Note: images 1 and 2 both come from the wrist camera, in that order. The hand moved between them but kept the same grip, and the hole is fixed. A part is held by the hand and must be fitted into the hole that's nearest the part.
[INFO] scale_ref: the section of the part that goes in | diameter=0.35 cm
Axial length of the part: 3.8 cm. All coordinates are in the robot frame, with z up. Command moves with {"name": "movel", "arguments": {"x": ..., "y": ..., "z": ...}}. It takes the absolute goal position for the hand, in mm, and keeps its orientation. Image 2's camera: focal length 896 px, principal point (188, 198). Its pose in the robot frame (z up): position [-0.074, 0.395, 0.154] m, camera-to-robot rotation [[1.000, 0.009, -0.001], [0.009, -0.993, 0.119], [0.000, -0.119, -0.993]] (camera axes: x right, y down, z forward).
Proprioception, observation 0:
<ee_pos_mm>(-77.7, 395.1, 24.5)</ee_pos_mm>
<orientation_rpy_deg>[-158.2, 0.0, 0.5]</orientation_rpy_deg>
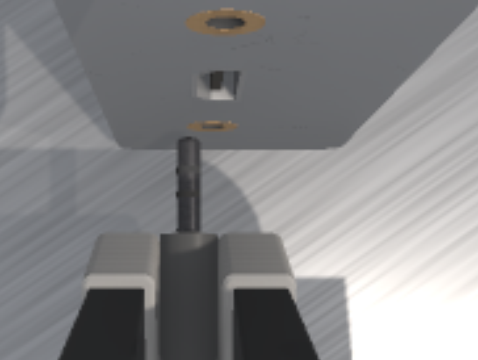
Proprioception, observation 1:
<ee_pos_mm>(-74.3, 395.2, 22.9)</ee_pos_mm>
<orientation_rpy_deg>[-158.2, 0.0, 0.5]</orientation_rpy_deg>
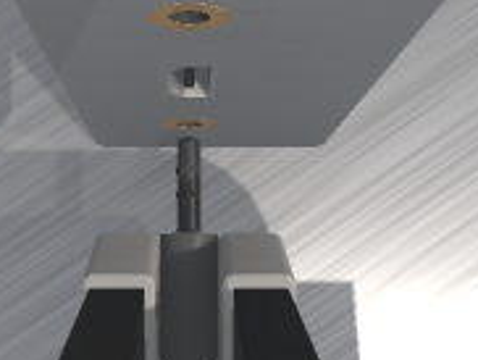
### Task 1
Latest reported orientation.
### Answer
[-158.2, 0.0, 0.5]

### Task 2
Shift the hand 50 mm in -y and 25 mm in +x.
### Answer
{"name": "movel", "arguments": {"x": -49.3, "y": 345.2, "z": 22.9}}
